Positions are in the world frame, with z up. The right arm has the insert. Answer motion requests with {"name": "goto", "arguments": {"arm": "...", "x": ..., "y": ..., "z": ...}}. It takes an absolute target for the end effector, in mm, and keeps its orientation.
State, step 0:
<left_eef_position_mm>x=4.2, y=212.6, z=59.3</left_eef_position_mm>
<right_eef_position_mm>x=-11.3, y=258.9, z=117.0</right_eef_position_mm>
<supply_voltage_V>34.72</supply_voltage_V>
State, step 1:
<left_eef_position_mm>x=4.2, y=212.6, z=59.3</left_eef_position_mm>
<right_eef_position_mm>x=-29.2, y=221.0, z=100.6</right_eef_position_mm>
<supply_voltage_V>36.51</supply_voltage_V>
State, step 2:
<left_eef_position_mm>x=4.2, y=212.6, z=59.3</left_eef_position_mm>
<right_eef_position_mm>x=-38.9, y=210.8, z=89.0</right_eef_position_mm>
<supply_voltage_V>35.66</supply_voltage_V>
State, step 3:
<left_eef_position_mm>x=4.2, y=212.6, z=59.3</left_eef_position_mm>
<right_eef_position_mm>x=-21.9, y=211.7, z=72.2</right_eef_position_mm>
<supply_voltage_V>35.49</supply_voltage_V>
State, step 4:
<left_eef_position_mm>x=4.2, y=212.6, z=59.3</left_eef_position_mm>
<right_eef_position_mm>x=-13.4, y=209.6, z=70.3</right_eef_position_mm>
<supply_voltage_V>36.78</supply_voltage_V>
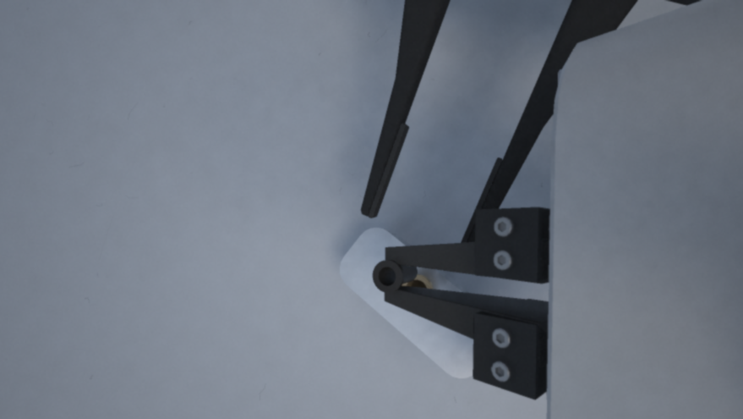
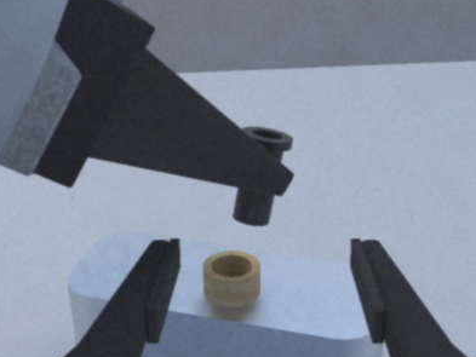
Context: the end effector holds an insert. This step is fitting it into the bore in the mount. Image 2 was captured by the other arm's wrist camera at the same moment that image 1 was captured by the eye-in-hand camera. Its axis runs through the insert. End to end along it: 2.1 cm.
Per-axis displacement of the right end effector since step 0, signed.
x=-2.1, y=-49.3, z=-46.7
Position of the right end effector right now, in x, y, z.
x=-13.4, y=209.6, z=70.3
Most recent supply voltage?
36.78 V
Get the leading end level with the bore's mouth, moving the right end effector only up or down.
{"name": "goto", "arguments": {"arm": "right", "x": -13.4, "y": 209.6, "z": 52.2}}
